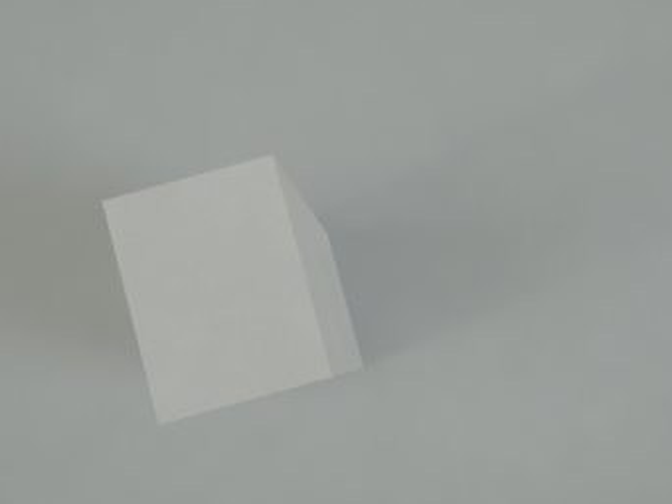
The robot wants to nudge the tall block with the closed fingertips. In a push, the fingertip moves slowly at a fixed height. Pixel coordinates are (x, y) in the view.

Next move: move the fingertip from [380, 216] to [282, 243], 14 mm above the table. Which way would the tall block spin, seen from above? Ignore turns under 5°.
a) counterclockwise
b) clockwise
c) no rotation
a
